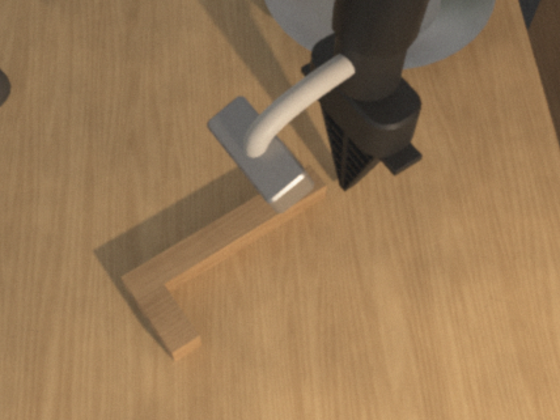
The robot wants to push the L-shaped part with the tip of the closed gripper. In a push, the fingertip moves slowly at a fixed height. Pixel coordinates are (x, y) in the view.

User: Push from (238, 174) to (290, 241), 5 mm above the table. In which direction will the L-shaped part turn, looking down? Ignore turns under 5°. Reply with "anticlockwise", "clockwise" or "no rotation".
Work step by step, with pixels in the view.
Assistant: In the view, it goes mostly down.
The center of mass is at (215, 254).
The push's line passes right of the center of mass.
Pushing down, right of the center of mass, turns it clockwise.
Answer: clockwise
